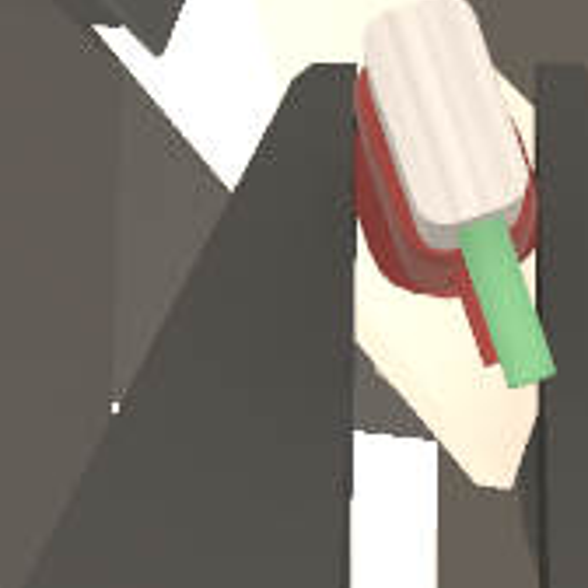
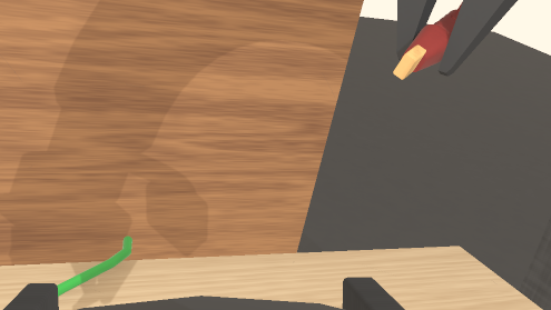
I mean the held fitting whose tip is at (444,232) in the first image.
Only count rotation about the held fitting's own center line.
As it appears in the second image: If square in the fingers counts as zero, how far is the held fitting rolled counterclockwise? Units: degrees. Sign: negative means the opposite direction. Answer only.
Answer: -19
